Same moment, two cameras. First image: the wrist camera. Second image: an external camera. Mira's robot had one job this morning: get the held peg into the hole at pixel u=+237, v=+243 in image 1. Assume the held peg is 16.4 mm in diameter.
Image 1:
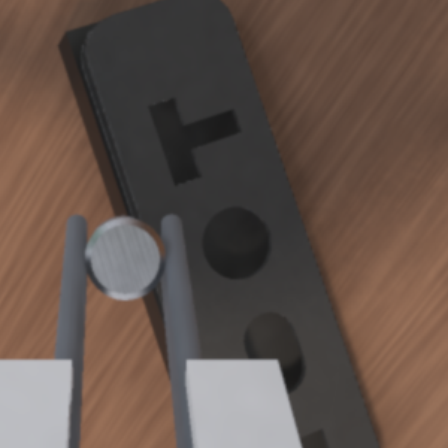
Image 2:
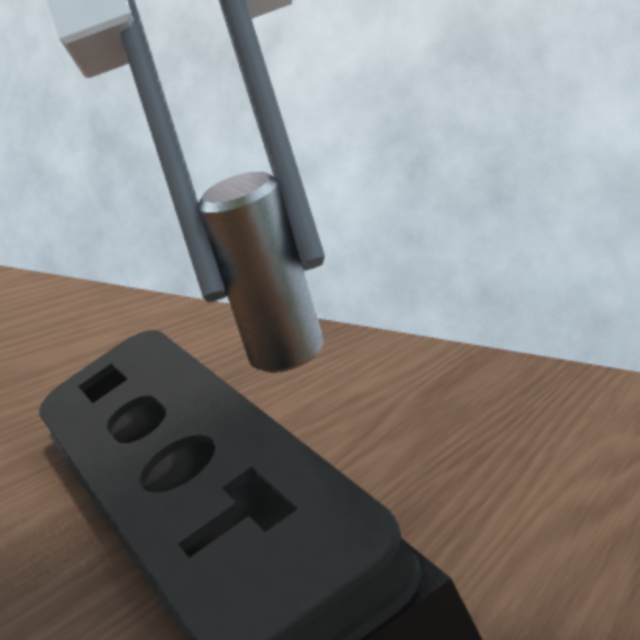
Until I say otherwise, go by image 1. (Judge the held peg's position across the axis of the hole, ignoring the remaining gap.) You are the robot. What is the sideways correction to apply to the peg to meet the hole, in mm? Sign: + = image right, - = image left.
+32.9 mm

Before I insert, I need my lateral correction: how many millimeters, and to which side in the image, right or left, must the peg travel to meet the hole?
32.9 mm, right

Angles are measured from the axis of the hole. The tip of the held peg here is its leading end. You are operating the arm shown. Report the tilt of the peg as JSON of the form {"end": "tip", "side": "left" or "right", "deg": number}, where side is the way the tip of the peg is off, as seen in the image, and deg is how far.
{"end": "tip", "side": "right", "deg": 9.6}

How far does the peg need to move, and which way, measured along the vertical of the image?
0.9 mm toward the top
